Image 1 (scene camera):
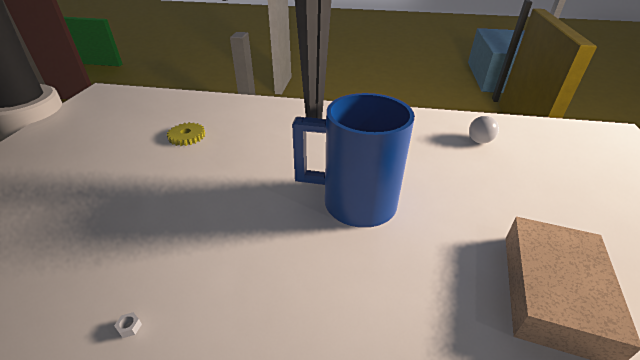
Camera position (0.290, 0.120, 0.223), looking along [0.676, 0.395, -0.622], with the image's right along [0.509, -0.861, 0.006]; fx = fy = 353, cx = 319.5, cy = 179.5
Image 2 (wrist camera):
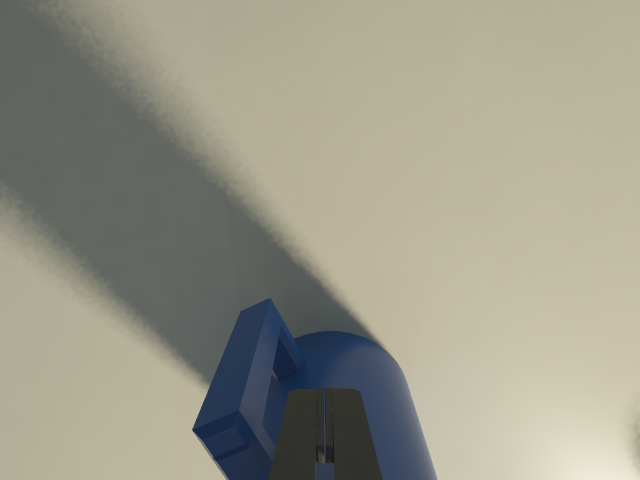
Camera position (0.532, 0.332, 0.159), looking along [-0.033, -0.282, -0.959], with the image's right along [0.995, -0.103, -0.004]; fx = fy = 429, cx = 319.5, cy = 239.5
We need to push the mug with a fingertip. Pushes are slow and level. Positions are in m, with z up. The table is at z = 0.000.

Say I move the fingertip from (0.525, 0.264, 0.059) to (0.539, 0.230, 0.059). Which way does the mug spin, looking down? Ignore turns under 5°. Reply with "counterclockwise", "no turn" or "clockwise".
clockwise
